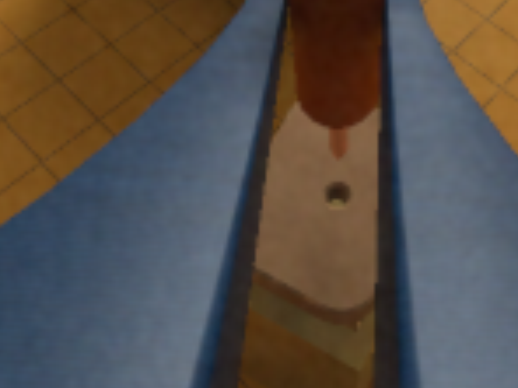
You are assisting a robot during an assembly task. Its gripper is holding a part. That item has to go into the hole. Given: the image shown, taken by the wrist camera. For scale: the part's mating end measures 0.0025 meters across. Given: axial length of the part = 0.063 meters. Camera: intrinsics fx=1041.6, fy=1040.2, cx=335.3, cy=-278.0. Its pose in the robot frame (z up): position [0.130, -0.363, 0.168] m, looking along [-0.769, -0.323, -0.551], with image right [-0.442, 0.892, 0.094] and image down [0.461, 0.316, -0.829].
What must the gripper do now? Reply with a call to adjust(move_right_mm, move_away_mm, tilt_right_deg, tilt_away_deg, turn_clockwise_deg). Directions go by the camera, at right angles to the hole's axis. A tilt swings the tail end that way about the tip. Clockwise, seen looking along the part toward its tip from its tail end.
adjust(0.0, -4.2, 2, 3, 0)
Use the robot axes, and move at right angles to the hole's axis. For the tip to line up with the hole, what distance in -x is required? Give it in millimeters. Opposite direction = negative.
-4
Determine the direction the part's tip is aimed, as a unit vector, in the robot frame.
[-0.21, 0.01, -0.98]
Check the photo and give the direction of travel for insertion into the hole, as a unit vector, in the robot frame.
[-0.16, 0.00, -0.99]
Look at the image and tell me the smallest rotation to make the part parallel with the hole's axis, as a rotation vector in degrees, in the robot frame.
[-1, -3, 0]
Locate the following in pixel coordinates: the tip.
[339, 159]
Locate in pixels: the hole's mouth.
[337, 195]
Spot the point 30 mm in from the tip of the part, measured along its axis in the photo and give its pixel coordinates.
[337, 52]
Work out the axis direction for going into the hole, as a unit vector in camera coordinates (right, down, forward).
[-0.02, 0.74, 0.67]
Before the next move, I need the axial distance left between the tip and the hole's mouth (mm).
2 mm
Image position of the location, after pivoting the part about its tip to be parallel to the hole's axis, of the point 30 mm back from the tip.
[345, 43]
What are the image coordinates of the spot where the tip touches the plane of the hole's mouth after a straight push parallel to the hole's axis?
[338, 166]
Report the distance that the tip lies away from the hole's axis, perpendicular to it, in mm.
4 mm
